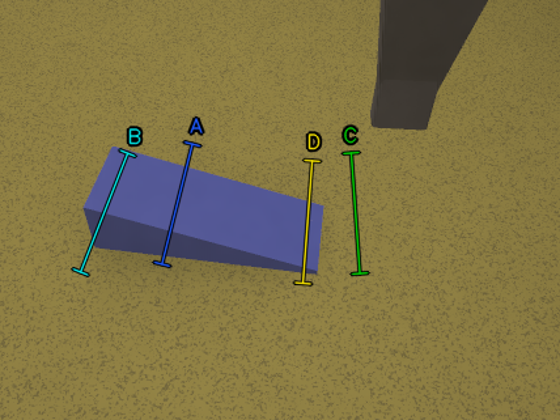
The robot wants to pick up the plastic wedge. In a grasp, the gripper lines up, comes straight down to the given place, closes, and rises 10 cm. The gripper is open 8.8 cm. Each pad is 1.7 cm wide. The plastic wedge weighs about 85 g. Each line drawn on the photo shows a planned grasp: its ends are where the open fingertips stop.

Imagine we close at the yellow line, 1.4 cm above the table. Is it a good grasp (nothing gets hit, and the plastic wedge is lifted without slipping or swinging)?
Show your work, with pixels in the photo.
Open fingertips: (302, 283) and (312, 160)
Way in: clear.
Between the pads: nothing. They close 0.7 cm short of it.
Answer: No
